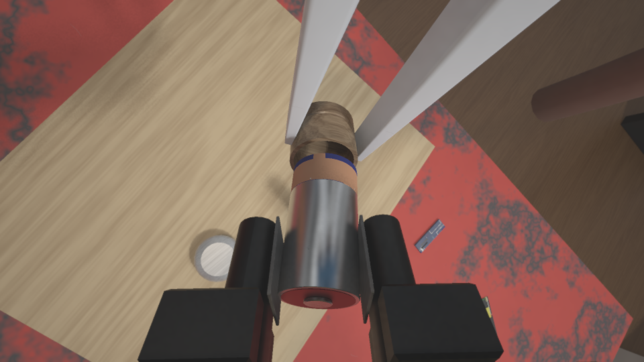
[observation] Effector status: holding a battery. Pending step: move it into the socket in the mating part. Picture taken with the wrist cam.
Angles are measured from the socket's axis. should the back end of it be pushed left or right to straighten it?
right

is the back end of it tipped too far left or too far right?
left

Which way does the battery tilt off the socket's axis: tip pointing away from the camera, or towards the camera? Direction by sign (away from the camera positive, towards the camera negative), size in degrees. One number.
0

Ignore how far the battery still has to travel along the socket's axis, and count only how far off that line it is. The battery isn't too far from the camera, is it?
No, it isn't.

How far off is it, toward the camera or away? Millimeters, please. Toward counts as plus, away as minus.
+3.7 mm

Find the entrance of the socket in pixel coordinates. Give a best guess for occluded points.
[323, 162]

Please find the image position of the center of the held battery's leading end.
[325, 173]

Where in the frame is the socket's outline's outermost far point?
[324, 179]

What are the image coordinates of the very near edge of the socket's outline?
[322, 140]

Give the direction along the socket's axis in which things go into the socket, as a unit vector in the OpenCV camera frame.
[-0.02, -0.80, 0.59]

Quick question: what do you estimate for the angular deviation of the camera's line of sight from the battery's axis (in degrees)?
52

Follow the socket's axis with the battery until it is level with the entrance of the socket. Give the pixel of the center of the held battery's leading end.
[324, 156]
